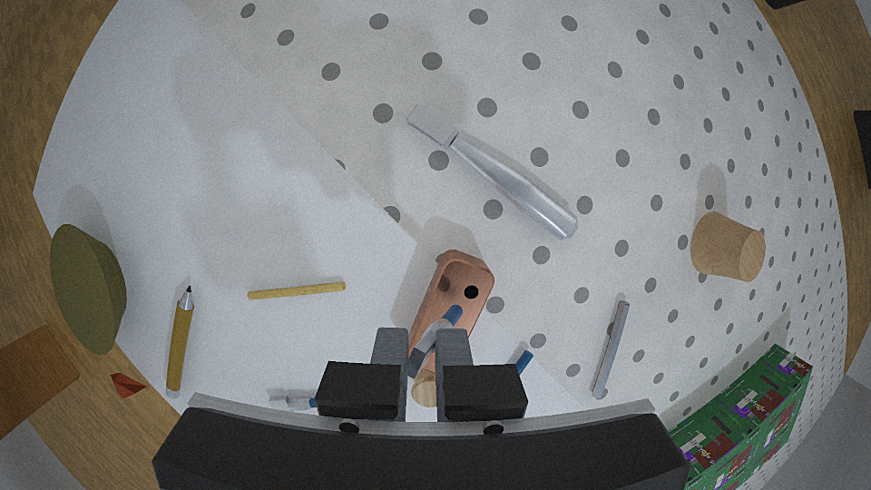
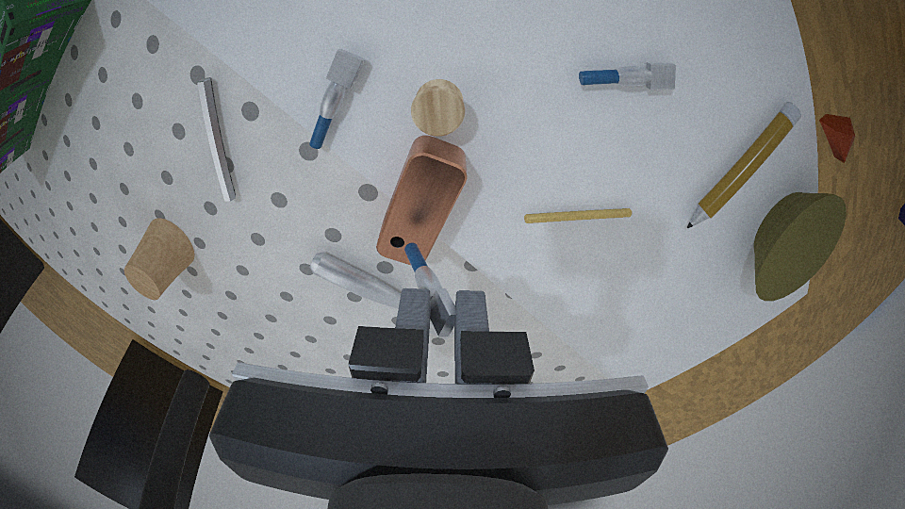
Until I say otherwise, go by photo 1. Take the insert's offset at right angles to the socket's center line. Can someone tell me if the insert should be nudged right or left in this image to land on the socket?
It should be nudged right.
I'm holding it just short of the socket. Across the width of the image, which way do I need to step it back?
To the right.
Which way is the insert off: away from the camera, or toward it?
away
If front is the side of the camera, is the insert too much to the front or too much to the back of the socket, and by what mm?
Too much to the back, 3 mm.
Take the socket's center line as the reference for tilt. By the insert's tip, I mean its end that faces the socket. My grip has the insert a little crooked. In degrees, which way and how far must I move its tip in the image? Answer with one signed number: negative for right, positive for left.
21°
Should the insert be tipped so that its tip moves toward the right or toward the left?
Its tip should move toward the left.
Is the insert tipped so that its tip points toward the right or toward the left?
Its tip points toward the right.
